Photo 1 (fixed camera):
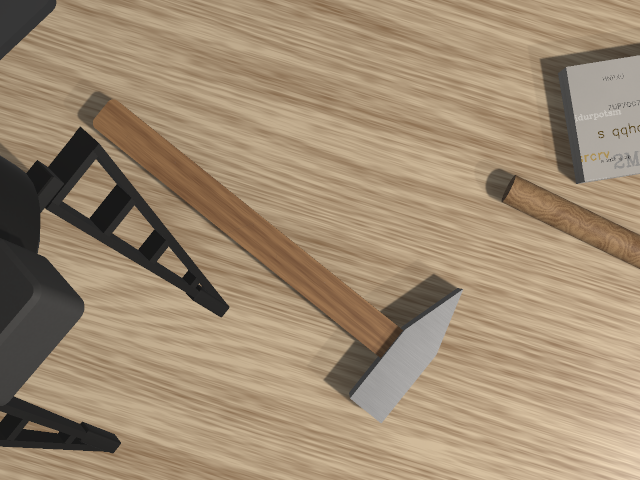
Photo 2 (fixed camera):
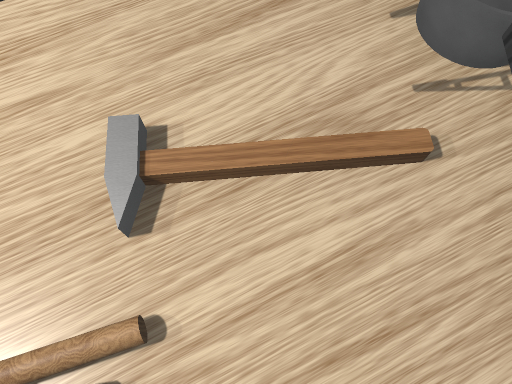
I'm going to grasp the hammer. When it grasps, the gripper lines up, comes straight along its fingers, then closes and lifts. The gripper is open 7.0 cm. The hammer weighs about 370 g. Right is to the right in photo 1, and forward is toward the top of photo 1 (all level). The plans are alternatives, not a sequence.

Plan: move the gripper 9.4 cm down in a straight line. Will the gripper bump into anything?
No

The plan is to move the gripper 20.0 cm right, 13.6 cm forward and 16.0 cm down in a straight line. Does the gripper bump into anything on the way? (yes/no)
yes

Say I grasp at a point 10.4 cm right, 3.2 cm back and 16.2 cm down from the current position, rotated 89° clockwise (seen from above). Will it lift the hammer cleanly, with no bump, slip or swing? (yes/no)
yes

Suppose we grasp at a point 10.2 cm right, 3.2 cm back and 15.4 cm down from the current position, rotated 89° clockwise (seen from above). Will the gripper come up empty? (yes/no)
no

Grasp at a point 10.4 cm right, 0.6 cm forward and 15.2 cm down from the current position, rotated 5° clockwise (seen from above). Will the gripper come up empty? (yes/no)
no
